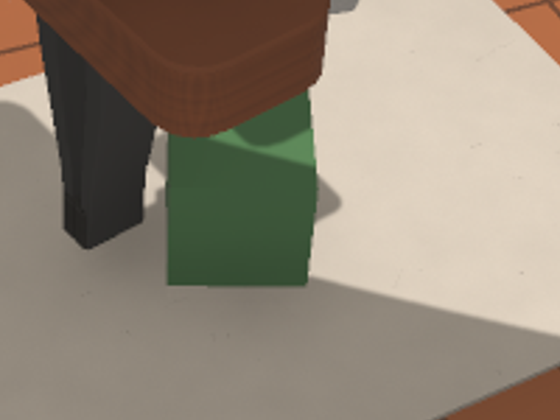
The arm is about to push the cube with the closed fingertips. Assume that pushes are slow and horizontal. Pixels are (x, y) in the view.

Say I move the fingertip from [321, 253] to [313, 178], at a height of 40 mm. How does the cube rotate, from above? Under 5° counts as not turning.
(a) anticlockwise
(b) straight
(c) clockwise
a

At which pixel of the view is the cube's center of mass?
[237, 187]
